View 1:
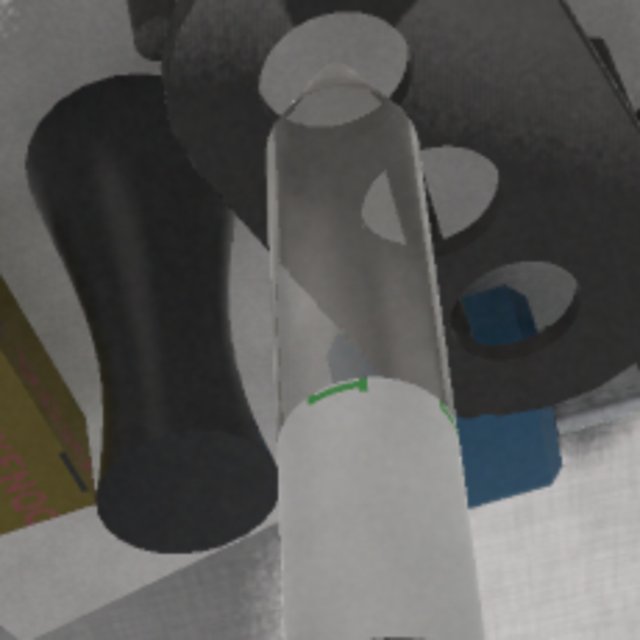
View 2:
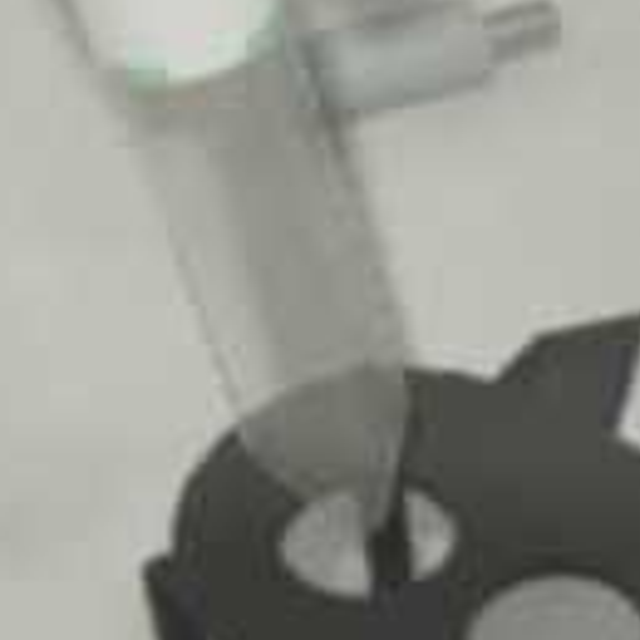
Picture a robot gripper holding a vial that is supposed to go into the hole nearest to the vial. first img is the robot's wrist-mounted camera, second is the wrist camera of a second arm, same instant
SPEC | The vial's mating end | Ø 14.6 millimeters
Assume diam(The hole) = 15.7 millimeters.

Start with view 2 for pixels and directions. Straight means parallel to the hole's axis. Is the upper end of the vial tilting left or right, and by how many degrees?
Left, 8.5 degrees

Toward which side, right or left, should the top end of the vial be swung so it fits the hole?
right

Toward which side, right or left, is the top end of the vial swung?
left

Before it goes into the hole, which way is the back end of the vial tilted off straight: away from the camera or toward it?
The back end is tilted 3.7° away from the camera.

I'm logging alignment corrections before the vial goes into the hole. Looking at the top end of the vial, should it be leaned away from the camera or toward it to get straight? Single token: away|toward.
toward
